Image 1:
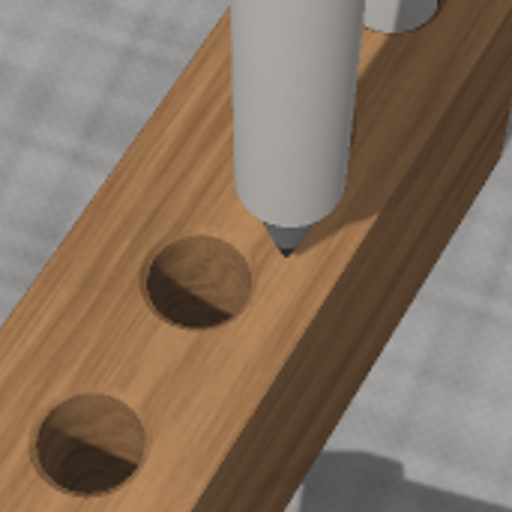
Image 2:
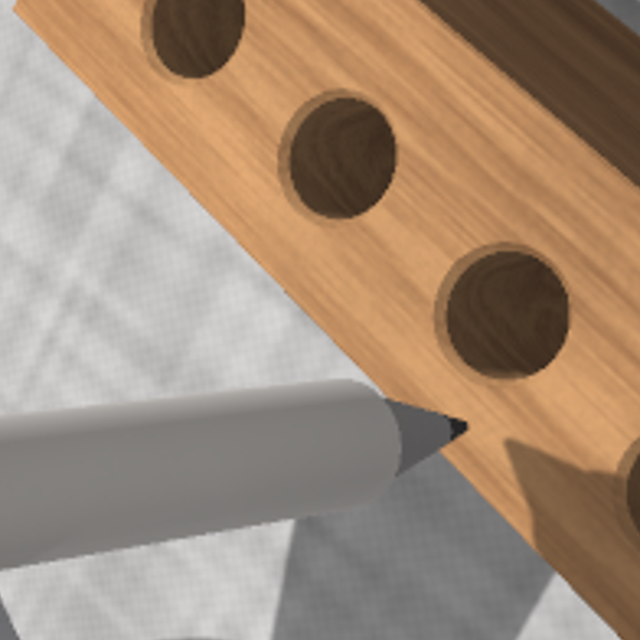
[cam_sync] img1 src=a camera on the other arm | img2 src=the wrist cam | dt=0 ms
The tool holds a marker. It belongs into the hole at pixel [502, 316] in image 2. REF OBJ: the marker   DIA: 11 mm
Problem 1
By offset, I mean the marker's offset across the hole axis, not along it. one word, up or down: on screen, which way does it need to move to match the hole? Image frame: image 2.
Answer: up
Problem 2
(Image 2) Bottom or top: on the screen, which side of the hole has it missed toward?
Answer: bottom
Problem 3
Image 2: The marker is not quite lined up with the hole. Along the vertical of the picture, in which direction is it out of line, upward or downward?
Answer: Downward
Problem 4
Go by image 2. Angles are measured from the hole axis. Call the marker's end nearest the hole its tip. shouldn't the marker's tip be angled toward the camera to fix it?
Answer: no
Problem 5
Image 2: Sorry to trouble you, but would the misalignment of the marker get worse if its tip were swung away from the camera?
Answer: No
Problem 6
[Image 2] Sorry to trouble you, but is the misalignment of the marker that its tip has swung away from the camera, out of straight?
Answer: No
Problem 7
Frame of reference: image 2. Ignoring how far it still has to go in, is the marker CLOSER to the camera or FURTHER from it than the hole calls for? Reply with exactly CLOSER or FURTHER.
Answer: FURTHER
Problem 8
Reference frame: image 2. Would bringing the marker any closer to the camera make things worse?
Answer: No
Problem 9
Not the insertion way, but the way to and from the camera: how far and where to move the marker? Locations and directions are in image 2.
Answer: 3 mm closer to the camera
